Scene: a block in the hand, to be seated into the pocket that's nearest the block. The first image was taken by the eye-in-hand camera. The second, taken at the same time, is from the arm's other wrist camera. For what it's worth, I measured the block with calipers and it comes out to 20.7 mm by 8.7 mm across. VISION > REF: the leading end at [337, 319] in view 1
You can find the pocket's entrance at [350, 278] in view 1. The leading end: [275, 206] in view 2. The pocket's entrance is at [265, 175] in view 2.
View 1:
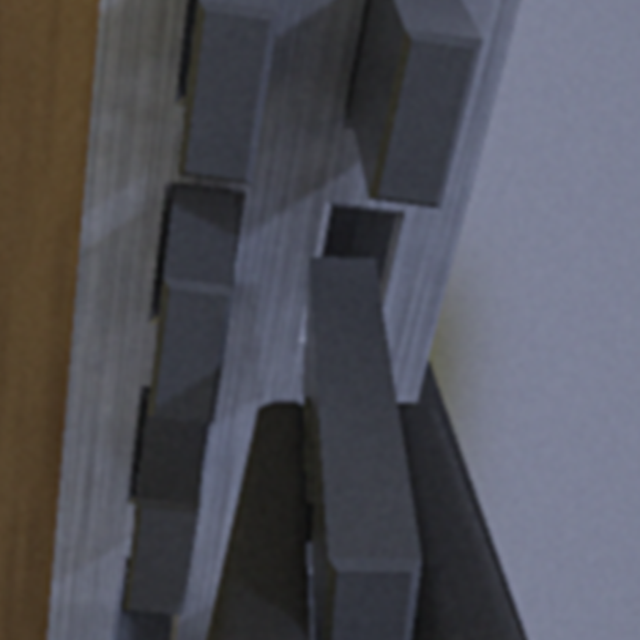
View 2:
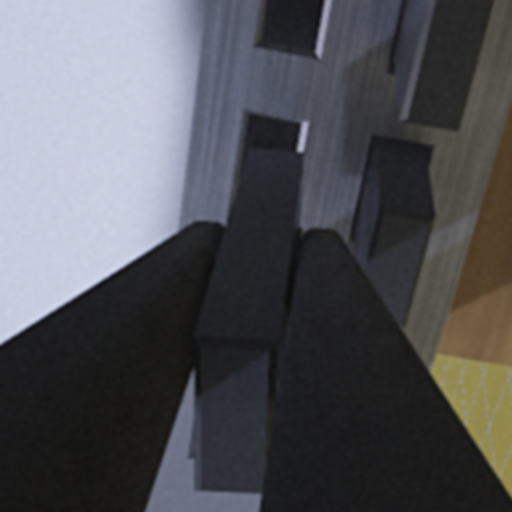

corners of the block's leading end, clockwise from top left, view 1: [315, 259], [367, 260], [358, 376], [308, 375]
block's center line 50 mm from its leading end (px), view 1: [363, 595]
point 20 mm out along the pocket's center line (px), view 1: [362, 354]
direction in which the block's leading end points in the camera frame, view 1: [0.00, -0.54, 0.84]
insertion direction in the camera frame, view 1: [-0.01, -0.50, 0.86]
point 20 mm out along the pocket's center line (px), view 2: [252, 228]
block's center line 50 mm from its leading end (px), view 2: [239, 390]
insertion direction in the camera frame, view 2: [-0.01, -0.44, 0.90]
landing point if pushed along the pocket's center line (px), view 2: [281, 176]
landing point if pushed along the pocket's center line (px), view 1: [331, 277]
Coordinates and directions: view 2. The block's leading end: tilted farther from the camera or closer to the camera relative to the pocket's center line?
farther
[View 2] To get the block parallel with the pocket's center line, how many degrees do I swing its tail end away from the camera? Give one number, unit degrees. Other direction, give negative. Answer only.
3
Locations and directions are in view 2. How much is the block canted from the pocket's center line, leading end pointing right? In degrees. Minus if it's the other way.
0
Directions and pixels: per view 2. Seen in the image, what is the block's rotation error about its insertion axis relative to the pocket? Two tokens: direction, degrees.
anticlockwise 7
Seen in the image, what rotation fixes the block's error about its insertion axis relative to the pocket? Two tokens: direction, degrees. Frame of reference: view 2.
clockwise 7
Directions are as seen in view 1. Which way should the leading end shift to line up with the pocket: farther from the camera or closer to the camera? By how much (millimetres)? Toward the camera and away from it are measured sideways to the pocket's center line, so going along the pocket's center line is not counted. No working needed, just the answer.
farther, 0.6 mm
